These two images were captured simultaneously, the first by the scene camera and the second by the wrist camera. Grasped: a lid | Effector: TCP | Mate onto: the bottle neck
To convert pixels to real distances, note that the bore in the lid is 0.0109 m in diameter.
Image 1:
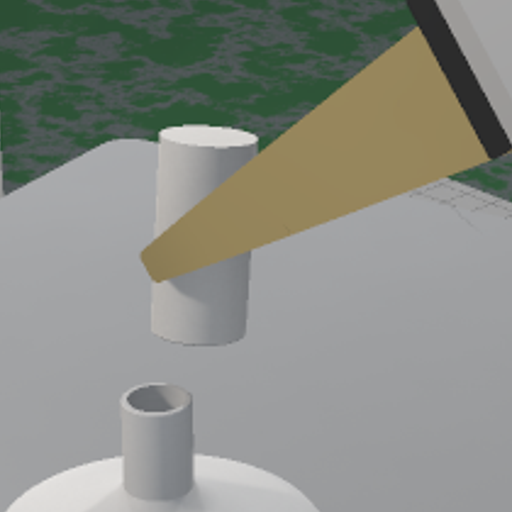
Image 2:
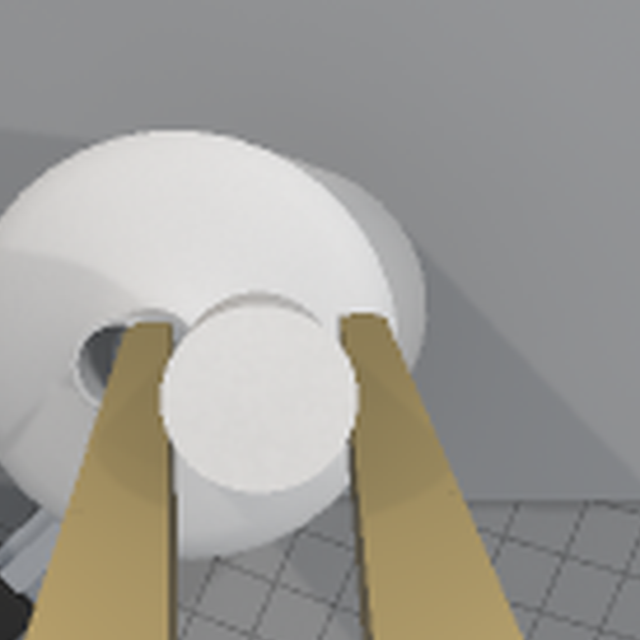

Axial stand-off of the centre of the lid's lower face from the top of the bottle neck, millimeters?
4.4 mm
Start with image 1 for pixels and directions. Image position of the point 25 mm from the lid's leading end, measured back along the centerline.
[206, 169]
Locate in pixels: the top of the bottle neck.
[156, 398]
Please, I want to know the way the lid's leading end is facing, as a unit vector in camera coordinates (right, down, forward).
[-0.07, 0.95, 0.30]
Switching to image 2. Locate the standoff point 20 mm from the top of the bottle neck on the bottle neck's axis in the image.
[61, 387]
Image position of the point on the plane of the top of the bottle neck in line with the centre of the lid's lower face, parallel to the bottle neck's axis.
[264, 361]
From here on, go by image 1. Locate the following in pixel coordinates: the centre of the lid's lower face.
[198, 331]
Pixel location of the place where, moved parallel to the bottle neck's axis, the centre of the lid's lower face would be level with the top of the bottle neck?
[198, 358]
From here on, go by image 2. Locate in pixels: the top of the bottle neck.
[119, 366]
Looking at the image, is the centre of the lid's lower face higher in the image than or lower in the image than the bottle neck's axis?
higher
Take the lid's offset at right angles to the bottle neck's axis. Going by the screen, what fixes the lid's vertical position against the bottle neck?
Bring it lower
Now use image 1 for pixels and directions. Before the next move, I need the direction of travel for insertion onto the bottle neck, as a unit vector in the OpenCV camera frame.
[-0.02, 0.90, 0.44]
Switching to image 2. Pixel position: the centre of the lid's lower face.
[257, 366]
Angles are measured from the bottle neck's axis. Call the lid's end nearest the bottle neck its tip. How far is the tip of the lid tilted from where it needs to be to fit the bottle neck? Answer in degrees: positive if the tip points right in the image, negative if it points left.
-9°
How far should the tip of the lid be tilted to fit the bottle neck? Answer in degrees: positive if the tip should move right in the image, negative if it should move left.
+9°
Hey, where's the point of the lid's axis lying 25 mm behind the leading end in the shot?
[258, 392]
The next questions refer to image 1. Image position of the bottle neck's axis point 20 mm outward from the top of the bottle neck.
[153, 273]
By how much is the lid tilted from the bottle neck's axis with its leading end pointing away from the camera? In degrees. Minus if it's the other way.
-8
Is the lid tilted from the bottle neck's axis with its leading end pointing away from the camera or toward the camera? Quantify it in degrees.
toward, 8°
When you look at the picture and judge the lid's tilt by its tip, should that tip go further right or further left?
The tip should go further right.
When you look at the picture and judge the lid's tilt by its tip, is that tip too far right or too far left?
The tip is too far left.
